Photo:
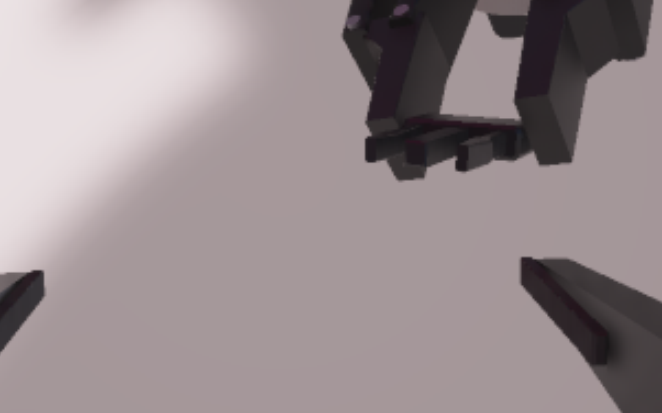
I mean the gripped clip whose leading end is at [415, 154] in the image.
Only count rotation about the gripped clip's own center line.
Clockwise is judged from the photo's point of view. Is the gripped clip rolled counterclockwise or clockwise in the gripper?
Clockwise

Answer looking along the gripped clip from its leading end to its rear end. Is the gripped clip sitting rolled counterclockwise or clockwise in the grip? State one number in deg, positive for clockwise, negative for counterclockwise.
12

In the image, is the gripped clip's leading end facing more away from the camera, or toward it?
Toward
